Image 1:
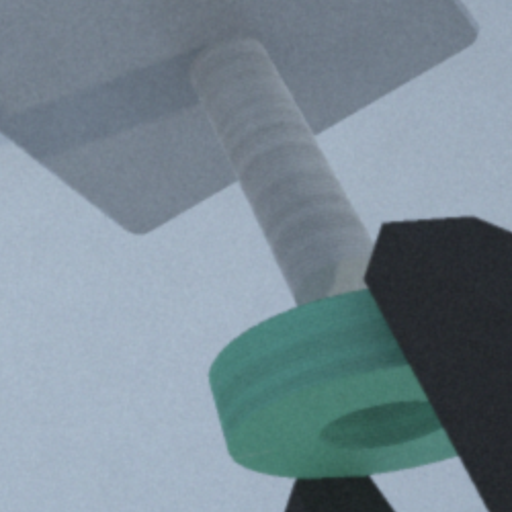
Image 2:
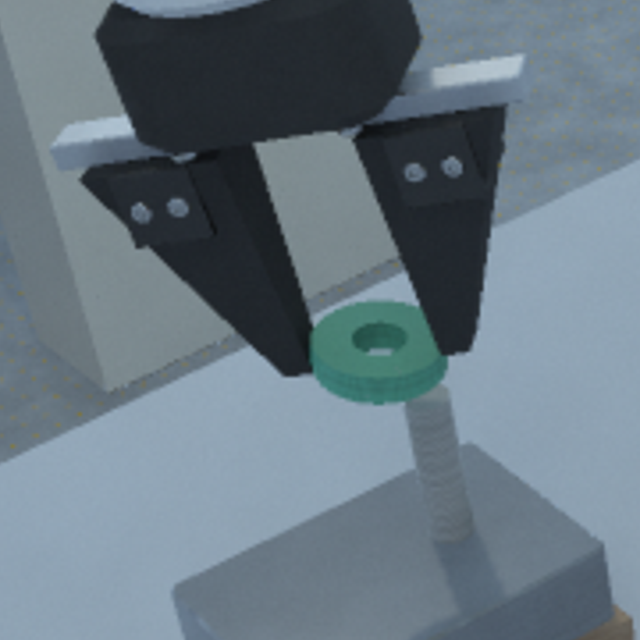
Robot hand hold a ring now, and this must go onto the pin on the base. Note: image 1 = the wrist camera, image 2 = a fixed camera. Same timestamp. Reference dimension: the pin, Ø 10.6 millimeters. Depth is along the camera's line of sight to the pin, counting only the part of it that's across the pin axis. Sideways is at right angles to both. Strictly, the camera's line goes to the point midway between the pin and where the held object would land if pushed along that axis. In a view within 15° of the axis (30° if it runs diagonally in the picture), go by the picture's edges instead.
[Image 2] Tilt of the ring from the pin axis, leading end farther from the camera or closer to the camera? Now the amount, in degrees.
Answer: 4° farther
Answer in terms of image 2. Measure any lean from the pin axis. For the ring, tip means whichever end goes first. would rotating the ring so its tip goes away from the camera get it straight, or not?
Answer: no
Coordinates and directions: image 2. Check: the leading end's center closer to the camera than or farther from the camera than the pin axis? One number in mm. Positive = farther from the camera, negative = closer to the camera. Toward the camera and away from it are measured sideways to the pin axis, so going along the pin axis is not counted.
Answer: -4
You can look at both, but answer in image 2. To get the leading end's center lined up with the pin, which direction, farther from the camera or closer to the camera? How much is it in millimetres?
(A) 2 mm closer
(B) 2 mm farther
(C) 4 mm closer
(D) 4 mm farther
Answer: D
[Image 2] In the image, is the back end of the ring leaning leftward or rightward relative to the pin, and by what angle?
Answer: Rightward, 8°
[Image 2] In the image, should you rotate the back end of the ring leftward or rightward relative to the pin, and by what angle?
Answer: Leftward, 8°
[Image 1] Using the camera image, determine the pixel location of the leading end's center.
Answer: (357, 352)
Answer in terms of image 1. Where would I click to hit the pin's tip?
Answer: (342, 287)
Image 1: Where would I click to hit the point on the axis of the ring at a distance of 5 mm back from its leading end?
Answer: (376, 402)
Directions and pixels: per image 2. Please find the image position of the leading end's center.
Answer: (380, 365)
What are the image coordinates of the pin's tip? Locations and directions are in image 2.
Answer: (425, 396)
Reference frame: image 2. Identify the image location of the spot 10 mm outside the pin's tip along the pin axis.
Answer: (418, 359)
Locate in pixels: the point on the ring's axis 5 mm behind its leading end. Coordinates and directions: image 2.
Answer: (379, 346)
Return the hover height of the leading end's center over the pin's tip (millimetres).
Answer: 12
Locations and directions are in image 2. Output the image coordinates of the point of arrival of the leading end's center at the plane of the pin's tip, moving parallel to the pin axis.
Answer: (390, 412)
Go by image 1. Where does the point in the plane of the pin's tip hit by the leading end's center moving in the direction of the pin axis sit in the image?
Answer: (306, 252)
